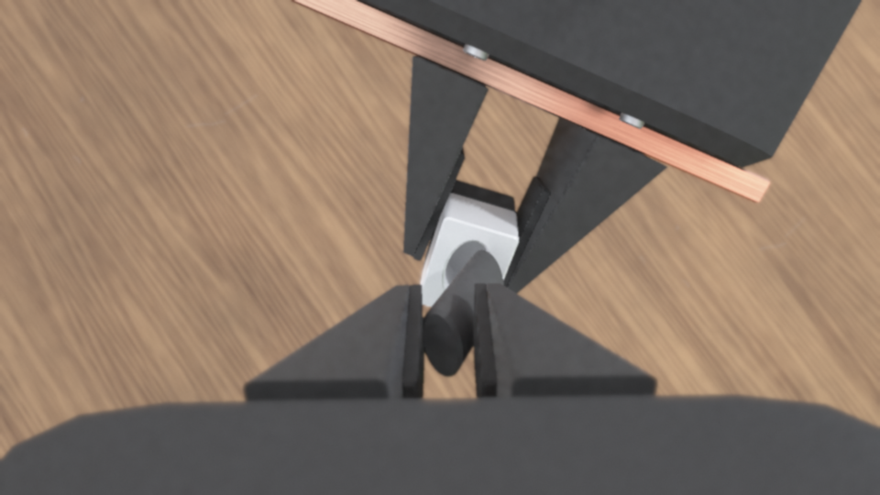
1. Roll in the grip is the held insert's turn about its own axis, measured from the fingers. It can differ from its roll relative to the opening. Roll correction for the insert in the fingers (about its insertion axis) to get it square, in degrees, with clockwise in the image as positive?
8.5°
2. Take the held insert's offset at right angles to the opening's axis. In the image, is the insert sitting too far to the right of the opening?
Yes
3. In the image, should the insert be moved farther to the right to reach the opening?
No
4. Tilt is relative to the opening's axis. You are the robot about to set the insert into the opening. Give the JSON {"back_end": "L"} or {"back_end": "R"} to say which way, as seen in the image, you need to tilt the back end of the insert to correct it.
{"back_end": "R"}
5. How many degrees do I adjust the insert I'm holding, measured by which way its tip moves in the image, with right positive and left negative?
-16.6°
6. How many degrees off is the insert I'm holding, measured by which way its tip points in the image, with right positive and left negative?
16.6°
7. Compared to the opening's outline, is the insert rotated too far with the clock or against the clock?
against
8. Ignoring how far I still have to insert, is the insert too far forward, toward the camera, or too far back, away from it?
It's too far forward.
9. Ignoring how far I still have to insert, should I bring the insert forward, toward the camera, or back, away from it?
I should bring it back.
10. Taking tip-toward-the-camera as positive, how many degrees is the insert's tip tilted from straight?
-4.5 degrees
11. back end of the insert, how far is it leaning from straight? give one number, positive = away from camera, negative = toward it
-4.5°
